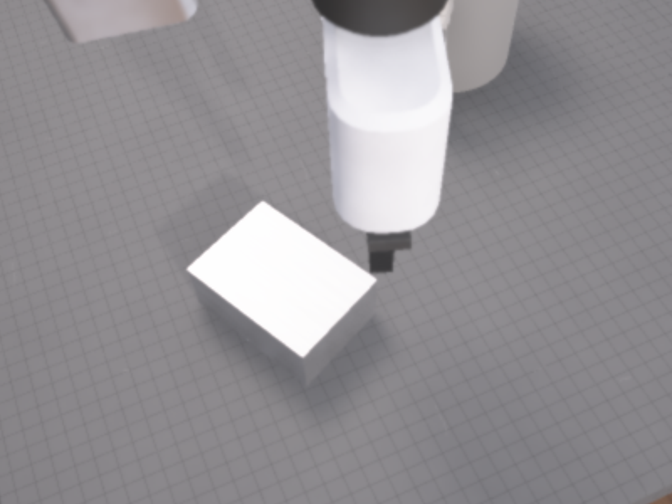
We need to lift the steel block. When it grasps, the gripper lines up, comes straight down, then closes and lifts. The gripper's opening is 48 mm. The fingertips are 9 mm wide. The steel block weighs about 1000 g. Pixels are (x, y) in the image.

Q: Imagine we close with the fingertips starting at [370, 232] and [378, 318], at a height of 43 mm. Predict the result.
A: The fingers miss it, and close on air.
